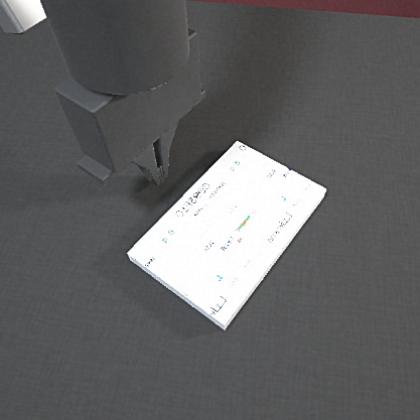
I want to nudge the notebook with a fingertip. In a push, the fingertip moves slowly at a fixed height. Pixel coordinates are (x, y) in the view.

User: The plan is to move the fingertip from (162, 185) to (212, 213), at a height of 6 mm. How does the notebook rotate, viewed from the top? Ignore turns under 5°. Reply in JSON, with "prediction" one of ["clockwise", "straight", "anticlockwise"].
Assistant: {"prediction": "straight"}
